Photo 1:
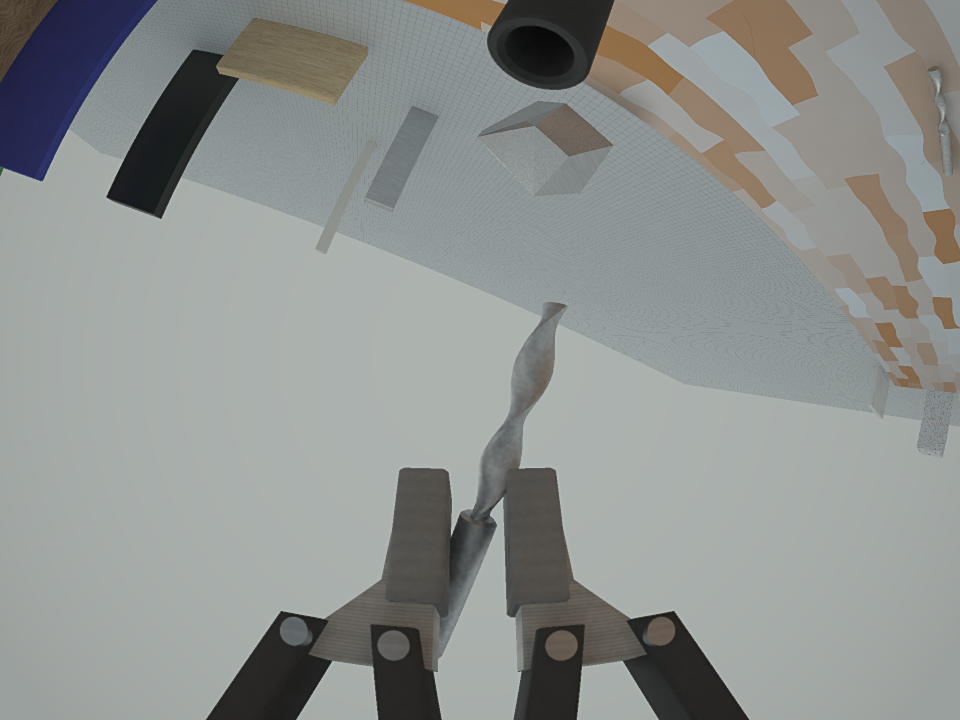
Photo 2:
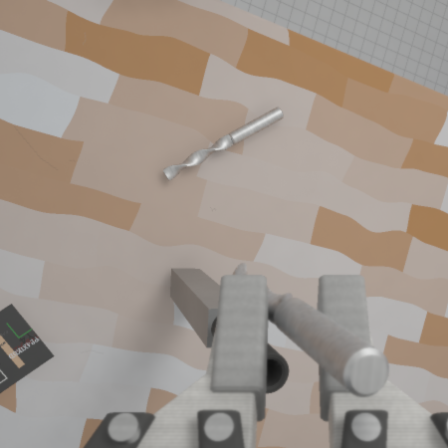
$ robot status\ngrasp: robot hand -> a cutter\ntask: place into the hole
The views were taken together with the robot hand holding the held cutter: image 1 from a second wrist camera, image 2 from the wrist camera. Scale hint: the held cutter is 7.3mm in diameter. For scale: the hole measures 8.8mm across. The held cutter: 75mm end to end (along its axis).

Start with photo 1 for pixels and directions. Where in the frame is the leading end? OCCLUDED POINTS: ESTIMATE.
(554, 305)

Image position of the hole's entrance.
(537, 55)

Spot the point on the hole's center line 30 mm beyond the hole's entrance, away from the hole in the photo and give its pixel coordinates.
(444, 272)

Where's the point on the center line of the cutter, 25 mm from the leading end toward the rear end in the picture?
(510, 435)

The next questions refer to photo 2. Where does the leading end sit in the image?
(238, 275)

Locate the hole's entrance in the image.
(269, 373)

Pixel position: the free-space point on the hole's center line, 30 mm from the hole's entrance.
(304, 411)

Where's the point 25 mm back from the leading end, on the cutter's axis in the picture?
(266, 296)

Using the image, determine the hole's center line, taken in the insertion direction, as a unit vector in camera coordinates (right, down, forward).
[-0.34, -0.11, 0.93]

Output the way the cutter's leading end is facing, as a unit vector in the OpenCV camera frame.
[-0.33, -0.13, 0.93]

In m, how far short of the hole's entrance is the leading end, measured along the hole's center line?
0.0208 m

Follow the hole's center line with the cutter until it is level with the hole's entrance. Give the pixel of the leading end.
(220, 263)

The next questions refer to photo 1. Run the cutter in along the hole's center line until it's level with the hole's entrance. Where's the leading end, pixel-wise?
(586, 209)

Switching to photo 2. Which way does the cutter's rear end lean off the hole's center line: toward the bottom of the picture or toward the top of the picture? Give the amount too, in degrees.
0.9 deg down

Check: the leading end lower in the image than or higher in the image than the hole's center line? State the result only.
Higher

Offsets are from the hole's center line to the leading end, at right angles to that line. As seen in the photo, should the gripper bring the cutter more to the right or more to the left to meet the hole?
It should bring it more to the right.

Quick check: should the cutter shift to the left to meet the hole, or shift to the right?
It should shift to the right.

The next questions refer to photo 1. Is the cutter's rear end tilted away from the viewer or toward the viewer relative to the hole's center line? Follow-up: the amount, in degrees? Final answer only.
0.9 deg toward

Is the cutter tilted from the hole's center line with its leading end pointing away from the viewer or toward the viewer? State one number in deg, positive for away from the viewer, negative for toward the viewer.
0.9

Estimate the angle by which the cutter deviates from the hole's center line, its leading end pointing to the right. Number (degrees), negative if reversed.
-0.6
